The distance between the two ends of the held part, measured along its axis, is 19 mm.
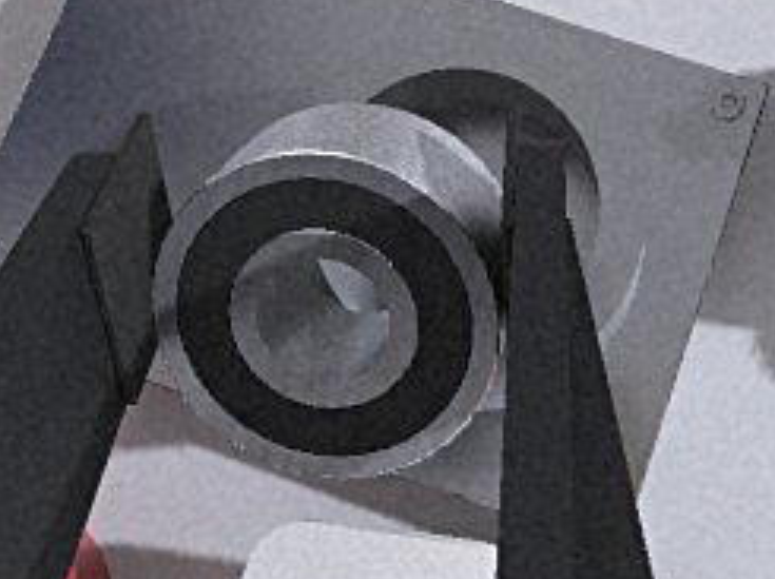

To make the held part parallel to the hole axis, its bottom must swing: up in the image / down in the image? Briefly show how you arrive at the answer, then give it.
Bottom at (363, 256)
10 mm back along its center line: (343, 289)
If it were straight, that would be at (347, 242)
The difference has a component of 44.3 px down in the image
At about 8.41 px/mm, that's 44.3 / 8.41 = 5.3 mm
Its top leans asin(5.3 / 10) = 32° that way, so its bottom points up in the image
=> Down

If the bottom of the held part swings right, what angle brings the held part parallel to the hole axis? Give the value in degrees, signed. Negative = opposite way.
-4

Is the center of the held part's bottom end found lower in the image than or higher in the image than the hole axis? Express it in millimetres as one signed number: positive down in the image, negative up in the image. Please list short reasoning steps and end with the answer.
Bottom at (363, 256), hole at (454, 206)
Gap along the axis ≈ 19.8 mm
Pushed straight in, it lands at (389, 279)
Its miss has a component of 72.7 px down in the image
Scale that way ≈ 7.04 px/mm
Offset = 72.7 / 7.04 = 10.3 mm
=> 10.3

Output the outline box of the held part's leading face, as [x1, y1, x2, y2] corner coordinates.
[208, 103, 521, 400]

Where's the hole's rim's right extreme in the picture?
(599, 205)
